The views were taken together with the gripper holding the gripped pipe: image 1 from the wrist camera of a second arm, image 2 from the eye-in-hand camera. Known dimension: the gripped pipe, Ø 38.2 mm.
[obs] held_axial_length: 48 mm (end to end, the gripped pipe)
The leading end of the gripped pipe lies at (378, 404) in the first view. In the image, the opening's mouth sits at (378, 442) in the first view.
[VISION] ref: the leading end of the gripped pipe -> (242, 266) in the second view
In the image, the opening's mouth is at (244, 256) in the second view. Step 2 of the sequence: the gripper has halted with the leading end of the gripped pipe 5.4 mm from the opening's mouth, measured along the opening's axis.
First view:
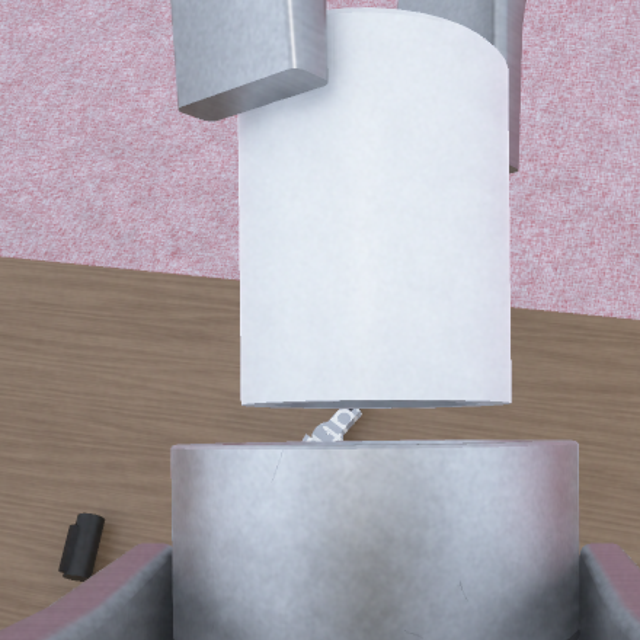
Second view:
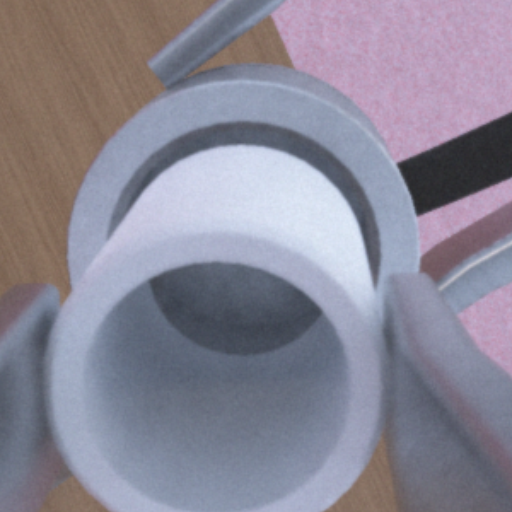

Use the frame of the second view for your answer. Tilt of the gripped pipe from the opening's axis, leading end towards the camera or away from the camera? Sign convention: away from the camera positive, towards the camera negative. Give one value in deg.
0
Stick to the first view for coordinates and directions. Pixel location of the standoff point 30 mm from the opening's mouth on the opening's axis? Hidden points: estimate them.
(376, 233)
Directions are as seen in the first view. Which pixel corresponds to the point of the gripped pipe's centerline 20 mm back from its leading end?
(376, 265)
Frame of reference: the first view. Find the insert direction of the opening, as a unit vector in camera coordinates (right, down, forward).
[0.01, 1.00, 0.01]
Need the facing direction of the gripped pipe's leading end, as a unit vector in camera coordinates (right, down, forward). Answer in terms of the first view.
[0.01, 1.00, 0.01]
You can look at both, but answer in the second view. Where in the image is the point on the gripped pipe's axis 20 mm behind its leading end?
(234, 307)
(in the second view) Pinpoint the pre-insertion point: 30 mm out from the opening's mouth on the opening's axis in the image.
(232, 318)
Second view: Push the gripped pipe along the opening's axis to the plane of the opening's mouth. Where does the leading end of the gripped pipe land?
(244, 256)
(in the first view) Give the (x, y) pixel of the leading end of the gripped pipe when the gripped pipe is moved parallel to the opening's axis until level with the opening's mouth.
(378, 442)
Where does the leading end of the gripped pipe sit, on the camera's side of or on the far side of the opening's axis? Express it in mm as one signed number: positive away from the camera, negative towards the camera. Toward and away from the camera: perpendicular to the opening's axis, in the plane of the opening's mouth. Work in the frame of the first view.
0.0
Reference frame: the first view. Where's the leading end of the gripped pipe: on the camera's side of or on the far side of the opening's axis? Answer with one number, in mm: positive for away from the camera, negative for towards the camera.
0.0
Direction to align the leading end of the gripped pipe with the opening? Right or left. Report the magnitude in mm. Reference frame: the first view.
0.0 mm
